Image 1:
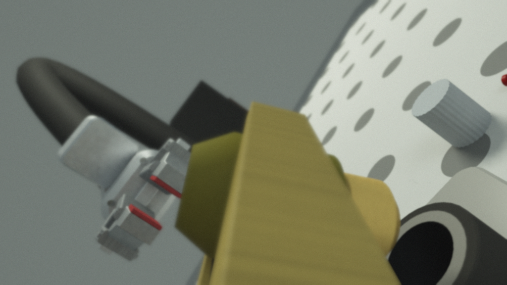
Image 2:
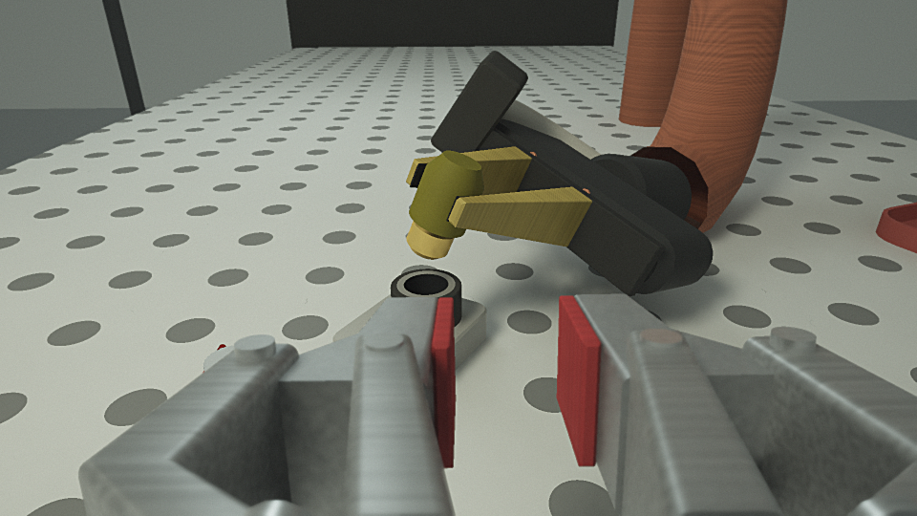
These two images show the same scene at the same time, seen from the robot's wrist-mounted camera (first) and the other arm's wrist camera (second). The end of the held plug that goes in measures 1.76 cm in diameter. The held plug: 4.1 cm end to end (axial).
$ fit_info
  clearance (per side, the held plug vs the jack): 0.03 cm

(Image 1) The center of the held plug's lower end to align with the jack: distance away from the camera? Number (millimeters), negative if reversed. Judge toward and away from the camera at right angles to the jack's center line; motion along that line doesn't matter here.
3.5
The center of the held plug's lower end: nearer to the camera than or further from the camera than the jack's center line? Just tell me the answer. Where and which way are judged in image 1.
nearer
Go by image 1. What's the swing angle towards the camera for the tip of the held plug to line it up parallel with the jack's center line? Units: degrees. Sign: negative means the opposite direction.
3.7
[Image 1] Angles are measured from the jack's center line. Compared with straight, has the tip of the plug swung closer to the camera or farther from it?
farther
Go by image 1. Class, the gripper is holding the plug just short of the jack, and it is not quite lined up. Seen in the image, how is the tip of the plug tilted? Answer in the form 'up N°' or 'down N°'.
up 21.6°
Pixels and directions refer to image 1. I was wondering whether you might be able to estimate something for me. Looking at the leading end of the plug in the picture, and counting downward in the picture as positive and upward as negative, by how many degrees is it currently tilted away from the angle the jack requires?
-21.6°
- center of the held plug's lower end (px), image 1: [381, 224]
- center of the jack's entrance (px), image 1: [417, 257]
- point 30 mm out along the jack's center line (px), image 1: [308, 181]
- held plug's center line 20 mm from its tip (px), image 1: [289, 206]
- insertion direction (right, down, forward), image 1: [0.82, 0.56, 0.12]
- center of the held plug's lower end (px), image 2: [424, 250]
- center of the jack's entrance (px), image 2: [426, 284]
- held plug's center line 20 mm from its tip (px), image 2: [442, 208]
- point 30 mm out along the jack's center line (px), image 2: [423, 214]
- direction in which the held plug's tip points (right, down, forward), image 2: [-0.37, 0.82, 0.45]
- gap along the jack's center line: 13.2 mm
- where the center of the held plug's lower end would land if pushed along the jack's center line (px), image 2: [425, 279]
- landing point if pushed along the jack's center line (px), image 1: [430, 258]
